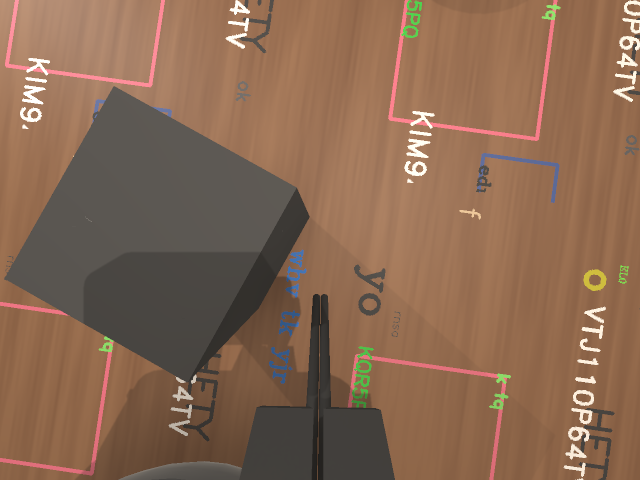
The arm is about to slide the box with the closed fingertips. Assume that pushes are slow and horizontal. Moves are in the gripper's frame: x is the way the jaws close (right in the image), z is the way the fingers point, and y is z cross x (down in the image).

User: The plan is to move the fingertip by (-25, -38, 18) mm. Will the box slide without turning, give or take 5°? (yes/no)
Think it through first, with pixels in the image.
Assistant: The push goes from (320, 305) to (263, 207).
In the image, it goes mostly up.
The center of mass is at (212, 236). Projected to the push's height, it's at (200, 236).
The push's line passes right of the center of mass.
Pushing up, right of the center of mass, turns it counterclockwise.
Answer: no

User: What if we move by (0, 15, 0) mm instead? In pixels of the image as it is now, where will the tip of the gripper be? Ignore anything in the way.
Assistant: (319, 332)

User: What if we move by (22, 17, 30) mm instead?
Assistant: (359, 294)
